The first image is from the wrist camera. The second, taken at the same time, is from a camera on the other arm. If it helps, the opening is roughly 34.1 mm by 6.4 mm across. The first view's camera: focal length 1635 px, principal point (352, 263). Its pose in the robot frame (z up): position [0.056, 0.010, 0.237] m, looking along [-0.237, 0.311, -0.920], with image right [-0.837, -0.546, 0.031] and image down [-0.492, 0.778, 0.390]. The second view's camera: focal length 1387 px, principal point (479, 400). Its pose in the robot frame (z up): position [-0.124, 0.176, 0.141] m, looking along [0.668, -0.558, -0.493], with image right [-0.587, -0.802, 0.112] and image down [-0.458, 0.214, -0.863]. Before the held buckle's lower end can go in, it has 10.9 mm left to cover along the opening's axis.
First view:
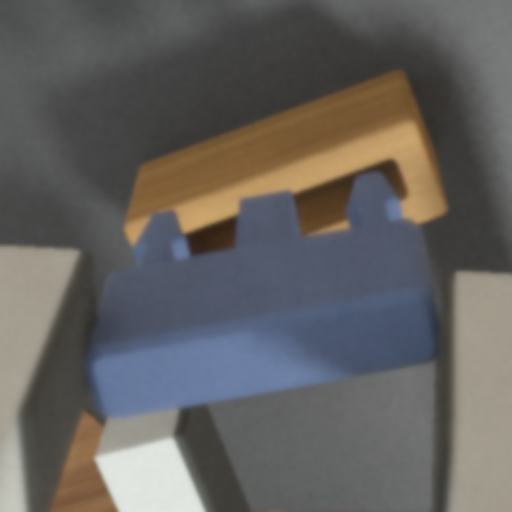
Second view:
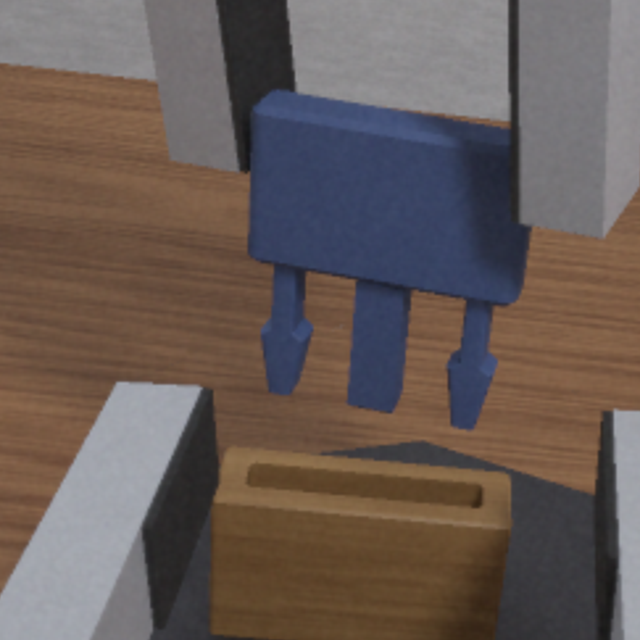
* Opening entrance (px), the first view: (285, 219)
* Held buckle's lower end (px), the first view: (270, 213)
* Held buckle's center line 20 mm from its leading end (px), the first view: (267, 274)
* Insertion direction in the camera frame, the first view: [-0.03, -0.39, 0.92]
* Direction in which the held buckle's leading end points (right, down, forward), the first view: [-0.03, -0.39, 0.92]
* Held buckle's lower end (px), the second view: (374, 401)
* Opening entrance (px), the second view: (365, 485)
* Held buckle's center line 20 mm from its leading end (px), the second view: (385, 275)
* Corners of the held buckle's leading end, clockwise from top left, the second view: (279, 373), (480, 411), (473, 431), (267, 391)
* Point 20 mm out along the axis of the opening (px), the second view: (376, 364)
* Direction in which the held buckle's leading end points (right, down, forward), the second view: [-0.11, 0.86, 0.49]
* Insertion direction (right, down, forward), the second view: [-0.11, 0.86, 0.49]
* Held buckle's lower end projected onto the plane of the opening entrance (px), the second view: (368, 465)
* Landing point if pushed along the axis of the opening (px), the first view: (271, 184)

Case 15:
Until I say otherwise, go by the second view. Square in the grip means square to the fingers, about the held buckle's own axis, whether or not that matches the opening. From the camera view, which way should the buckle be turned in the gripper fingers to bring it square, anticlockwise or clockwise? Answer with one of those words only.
clockwise

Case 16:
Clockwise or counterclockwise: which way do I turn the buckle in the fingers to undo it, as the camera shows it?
clockwise

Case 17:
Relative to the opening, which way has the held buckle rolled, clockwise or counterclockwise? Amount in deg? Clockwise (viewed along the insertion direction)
Clockwise, 10 degrees

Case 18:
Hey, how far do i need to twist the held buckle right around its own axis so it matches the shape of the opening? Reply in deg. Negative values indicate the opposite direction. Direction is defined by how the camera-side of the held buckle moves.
10

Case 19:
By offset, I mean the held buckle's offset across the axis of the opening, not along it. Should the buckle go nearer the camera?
Yes

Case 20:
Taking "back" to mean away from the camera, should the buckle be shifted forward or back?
forward

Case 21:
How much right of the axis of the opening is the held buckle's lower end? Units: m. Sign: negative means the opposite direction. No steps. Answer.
0.0002
